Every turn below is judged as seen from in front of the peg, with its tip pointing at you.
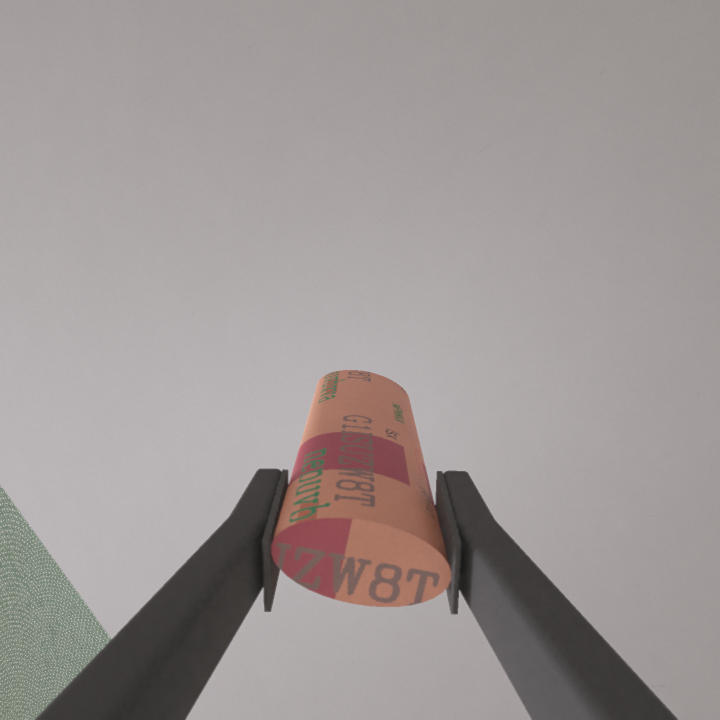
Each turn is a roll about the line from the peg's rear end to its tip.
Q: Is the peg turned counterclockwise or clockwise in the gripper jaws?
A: counterclockwise
